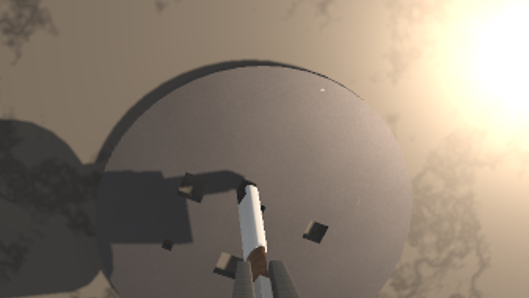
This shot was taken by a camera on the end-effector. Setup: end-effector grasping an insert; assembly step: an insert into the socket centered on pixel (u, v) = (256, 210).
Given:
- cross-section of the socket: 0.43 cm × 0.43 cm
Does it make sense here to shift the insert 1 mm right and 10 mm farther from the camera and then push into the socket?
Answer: Not yet. Swing the insert's rear end 5 degrees right and 14 degrees closer to the camera, pivoting on its tip. Turn it 4 degrees counterclockwise, as seen from its rear end. Then make that move, and push it straight in.

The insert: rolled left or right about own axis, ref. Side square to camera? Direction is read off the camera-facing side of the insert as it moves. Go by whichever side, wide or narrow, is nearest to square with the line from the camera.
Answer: right
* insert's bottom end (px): [246, 184]
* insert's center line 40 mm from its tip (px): [260, 290]
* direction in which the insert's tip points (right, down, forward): [0.02, -0.54, 0.84]
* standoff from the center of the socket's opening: 3 mm
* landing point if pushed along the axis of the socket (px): [244, 180]
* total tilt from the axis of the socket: 14 degrees
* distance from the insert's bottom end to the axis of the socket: 10 mm
